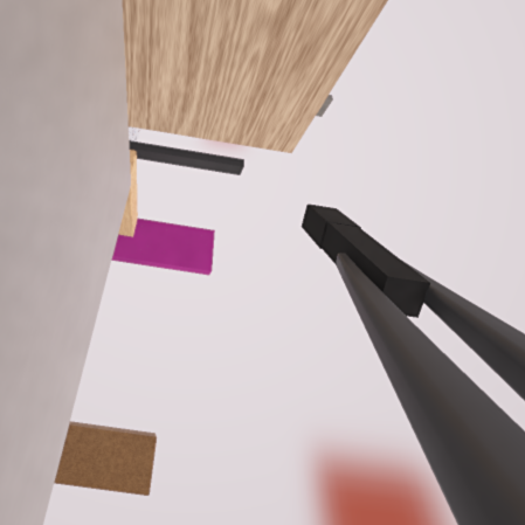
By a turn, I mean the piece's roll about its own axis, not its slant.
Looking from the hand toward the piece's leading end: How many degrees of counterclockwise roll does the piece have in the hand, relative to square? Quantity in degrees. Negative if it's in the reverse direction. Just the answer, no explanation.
-7.2
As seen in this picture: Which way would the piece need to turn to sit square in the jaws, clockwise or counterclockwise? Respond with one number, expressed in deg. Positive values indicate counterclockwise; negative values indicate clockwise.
+7.2
